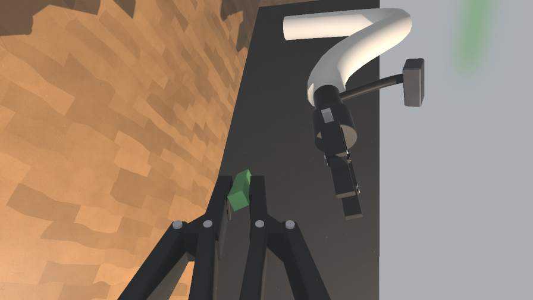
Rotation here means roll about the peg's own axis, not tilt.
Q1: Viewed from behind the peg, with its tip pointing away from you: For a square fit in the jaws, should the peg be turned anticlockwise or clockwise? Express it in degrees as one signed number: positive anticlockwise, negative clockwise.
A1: -25
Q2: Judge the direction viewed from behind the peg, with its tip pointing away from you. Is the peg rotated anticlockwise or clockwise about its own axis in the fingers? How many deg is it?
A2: anticlockwise, 25°
